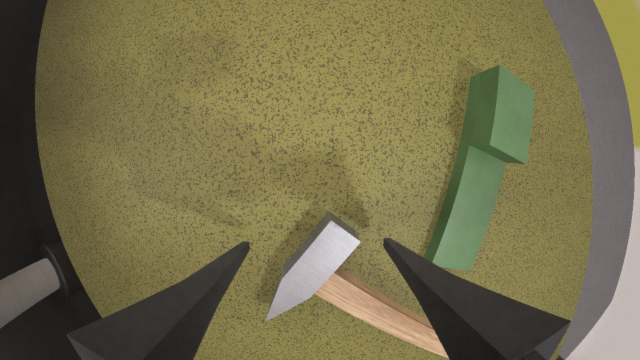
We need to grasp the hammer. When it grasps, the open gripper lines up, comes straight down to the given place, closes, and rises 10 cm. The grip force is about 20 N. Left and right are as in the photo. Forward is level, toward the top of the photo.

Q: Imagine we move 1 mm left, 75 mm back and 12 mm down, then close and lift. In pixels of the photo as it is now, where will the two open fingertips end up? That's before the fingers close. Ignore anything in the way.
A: (262, 318) and (369, 316)

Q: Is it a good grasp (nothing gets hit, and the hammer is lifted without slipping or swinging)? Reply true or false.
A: false

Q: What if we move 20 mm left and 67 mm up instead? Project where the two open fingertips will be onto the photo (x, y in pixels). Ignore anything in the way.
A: (174, 294) and (380, 301)

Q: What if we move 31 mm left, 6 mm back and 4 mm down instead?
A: (212, 248) and (338, 249)

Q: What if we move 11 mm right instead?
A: (265, 245) and (398, 241)

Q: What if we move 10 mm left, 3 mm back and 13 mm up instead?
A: (229, 255) and (372, 253)
